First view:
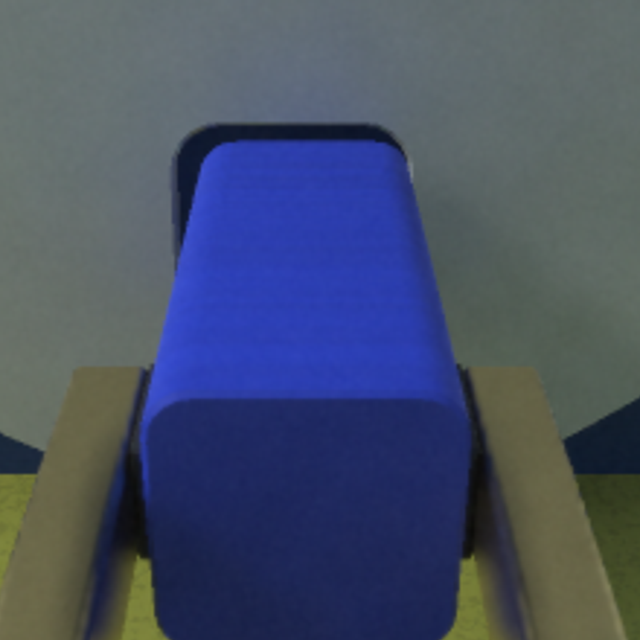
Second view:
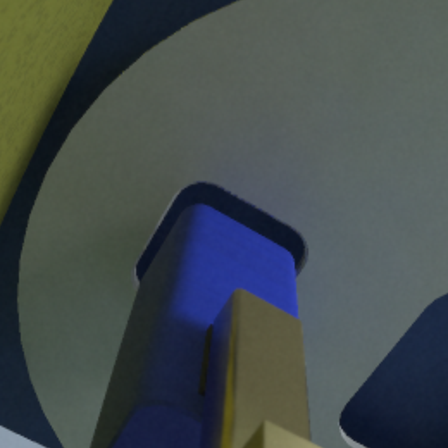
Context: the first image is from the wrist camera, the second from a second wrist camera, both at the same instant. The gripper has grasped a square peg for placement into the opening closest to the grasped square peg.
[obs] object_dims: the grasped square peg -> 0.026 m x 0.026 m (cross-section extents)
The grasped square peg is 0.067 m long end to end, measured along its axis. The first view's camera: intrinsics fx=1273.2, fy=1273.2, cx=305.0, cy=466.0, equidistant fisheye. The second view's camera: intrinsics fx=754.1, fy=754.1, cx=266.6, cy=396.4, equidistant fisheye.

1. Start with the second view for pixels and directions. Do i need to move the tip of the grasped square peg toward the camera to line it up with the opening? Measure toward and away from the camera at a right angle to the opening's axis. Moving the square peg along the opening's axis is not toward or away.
yes

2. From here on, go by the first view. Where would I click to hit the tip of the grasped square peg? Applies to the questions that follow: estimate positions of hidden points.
(304, 237)

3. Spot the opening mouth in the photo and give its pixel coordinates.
(291, 236)

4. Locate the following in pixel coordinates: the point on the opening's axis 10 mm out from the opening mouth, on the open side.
(291, 265)

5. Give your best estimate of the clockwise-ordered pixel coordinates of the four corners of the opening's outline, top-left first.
(172, 127), (410, 126), (402, 339), (182, 339)

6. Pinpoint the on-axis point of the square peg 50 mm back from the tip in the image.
(305, 430)

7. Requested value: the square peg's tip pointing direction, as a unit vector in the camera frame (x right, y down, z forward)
[0.00, -0.52, 0.86]

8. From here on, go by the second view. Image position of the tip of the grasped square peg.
(215, 276)

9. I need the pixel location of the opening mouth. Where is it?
(218, 265)

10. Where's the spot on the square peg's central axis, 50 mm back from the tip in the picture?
(196, 423)

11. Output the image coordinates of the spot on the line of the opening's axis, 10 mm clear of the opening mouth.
(215, 287)

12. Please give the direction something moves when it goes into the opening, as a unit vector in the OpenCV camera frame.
[0.00, -0.58, 0.82]

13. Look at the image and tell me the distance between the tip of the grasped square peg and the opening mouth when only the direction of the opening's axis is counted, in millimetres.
2 mm

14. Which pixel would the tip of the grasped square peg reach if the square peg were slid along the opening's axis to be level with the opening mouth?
(216, 272)

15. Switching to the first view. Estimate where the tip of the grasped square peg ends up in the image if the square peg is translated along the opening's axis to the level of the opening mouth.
(304, 232)
